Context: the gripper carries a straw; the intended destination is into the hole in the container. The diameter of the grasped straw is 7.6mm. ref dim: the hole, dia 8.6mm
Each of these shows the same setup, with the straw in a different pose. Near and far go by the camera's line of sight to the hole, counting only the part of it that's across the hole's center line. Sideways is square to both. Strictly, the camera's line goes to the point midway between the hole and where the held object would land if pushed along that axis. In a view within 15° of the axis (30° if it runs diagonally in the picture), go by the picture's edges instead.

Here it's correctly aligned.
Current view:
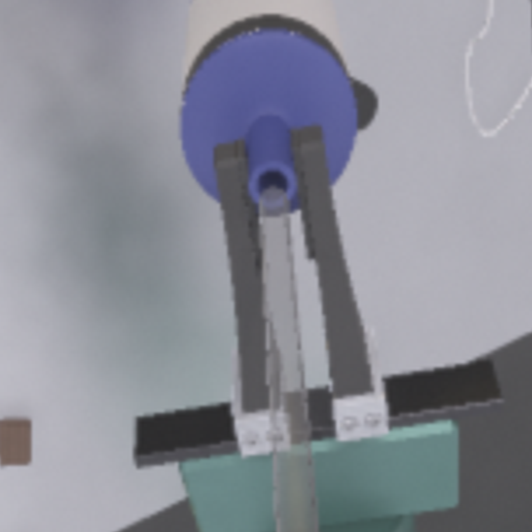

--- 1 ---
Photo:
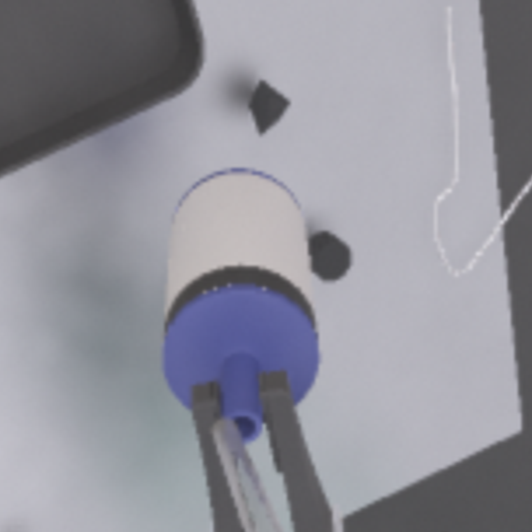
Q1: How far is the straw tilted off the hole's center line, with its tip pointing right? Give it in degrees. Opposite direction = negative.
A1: -5
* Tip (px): x=224, y=430

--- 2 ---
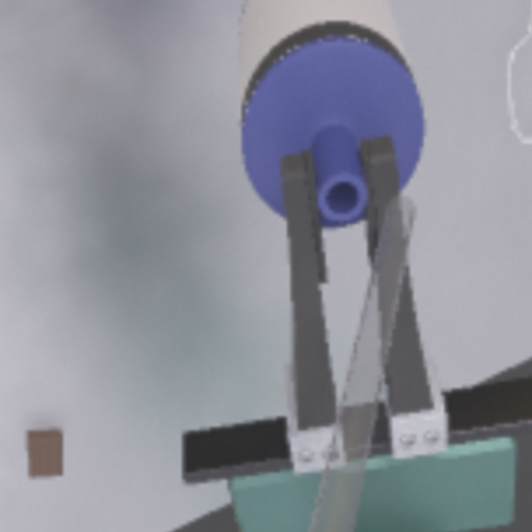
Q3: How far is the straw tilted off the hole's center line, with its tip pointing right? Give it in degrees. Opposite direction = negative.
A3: 12
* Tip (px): x=401, y=209

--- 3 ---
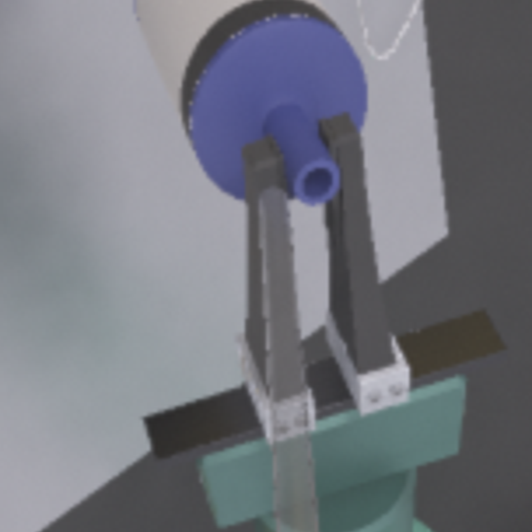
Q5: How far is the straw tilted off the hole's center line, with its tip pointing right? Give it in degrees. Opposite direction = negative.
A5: 10
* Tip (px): x=273, y=201

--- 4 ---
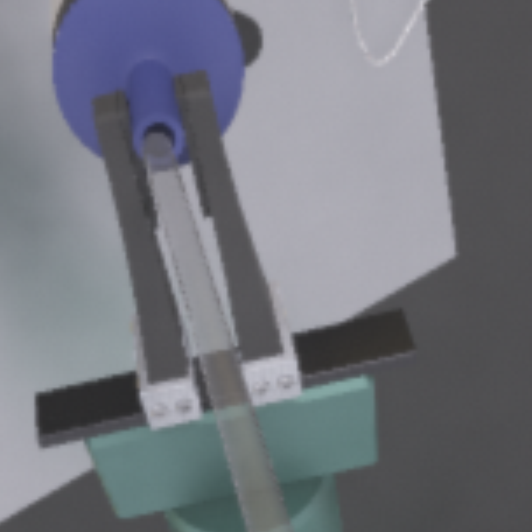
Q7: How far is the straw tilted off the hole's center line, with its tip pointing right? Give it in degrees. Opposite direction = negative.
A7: -4
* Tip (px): x=156, y=147
